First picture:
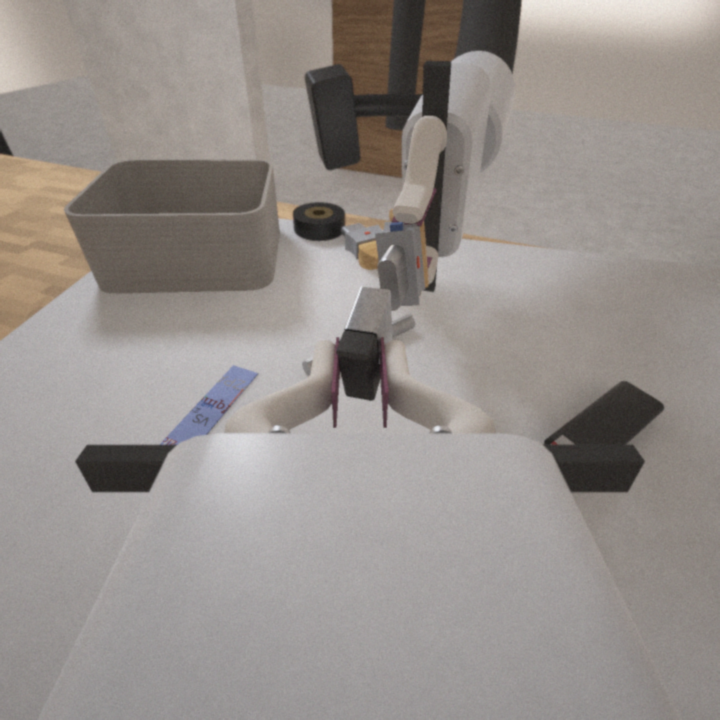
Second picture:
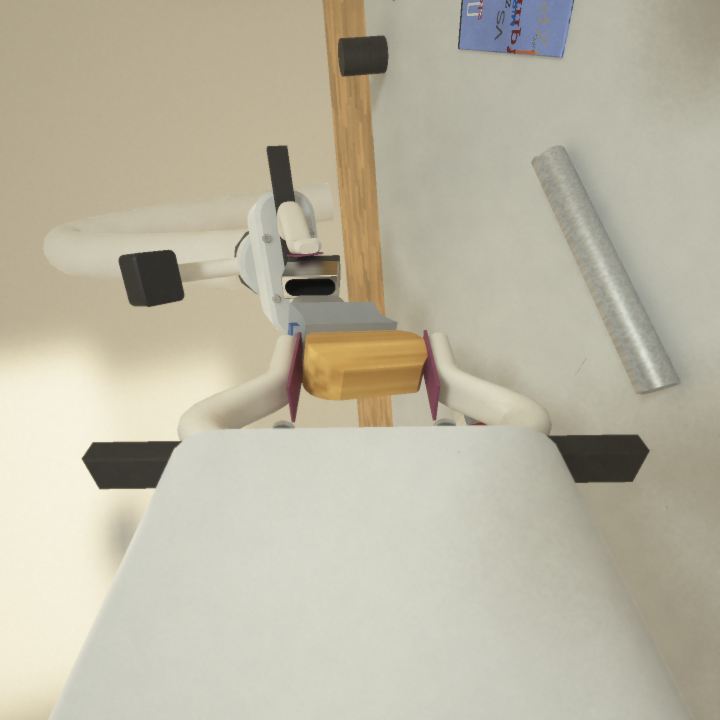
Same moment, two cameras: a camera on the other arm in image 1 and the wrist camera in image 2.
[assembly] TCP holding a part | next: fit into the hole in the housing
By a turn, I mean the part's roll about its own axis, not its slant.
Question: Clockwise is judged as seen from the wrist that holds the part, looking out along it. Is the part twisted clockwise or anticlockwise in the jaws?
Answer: Clockwise

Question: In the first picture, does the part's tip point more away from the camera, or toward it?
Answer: Toward

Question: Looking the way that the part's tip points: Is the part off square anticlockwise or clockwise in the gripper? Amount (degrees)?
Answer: 10° clockwise

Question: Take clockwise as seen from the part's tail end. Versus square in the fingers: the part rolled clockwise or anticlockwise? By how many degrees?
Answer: 10° clockwise
